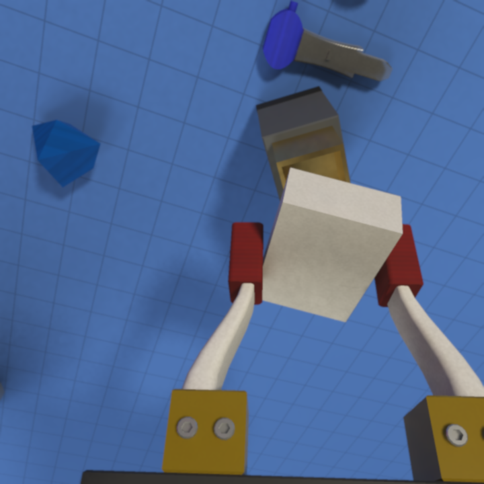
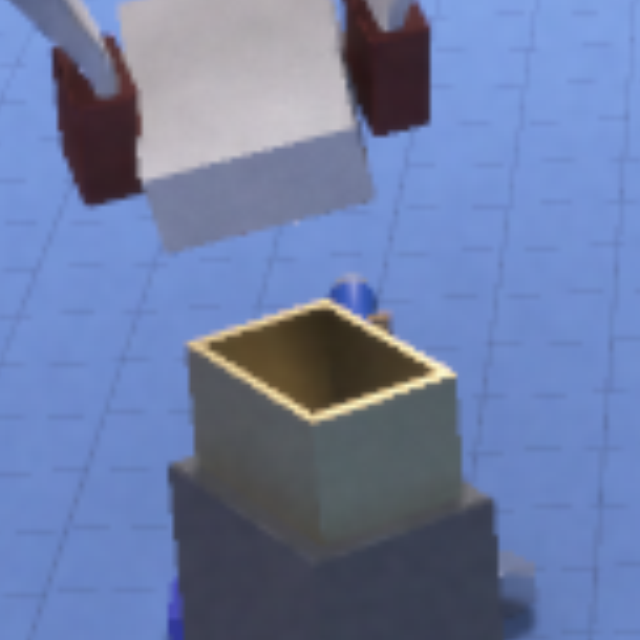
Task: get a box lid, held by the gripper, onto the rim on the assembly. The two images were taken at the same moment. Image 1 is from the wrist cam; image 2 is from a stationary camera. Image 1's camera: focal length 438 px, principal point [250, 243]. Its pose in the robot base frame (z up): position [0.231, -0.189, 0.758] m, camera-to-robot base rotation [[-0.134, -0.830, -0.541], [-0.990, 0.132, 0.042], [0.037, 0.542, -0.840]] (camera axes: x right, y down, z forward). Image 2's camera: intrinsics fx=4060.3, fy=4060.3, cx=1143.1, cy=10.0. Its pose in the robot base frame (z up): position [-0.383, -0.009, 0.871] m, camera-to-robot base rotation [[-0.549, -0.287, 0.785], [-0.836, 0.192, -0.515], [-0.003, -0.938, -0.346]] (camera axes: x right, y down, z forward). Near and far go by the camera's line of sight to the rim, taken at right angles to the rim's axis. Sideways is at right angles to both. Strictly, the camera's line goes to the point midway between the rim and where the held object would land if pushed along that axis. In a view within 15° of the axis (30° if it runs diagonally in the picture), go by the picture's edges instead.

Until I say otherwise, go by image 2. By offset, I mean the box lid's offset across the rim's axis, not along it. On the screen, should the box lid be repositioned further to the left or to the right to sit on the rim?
It should be repositioned further to the right.
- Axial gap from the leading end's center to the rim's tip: 34.9 mm

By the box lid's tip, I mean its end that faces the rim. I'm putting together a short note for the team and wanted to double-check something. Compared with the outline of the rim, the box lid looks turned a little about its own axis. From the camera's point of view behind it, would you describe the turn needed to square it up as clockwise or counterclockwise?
Counterclockwise
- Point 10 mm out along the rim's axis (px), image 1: [324, 210]
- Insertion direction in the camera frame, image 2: [0.00, 0.94, 0.35]
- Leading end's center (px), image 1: [322, 234]
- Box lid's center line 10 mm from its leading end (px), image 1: [319, 258]

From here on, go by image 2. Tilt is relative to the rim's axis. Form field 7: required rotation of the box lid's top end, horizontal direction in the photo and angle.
Right, 10°

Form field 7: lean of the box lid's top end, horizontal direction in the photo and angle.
Left, 10°
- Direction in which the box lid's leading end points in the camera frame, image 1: [0.19, -0.72, 0.66]
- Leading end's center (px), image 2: [256, 138]

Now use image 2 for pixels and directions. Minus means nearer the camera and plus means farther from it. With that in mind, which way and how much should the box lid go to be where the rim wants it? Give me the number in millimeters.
-4.0 mm

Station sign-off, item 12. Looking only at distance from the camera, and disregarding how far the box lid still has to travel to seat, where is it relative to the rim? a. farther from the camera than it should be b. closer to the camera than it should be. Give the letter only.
a
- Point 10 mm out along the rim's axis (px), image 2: [314, 297]
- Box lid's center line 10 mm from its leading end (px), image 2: [240, 87]
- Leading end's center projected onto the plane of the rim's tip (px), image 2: [274, 351]
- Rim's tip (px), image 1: [319, 197]

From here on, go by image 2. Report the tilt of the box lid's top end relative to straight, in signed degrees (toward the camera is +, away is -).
+17°

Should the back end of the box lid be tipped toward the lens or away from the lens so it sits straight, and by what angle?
Away from the lens, 17°
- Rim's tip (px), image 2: [319, 358]

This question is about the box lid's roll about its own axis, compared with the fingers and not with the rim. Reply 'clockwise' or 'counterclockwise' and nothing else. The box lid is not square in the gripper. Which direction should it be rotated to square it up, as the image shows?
counterclockwise
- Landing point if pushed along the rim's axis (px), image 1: [306, 185]

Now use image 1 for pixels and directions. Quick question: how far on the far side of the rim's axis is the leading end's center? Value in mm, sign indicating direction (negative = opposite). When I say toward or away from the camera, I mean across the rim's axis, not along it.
-6.9

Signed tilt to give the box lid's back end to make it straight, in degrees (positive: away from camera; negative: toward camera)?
-9°

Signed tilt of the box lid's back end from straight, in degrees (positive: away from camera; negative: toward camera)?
+9°
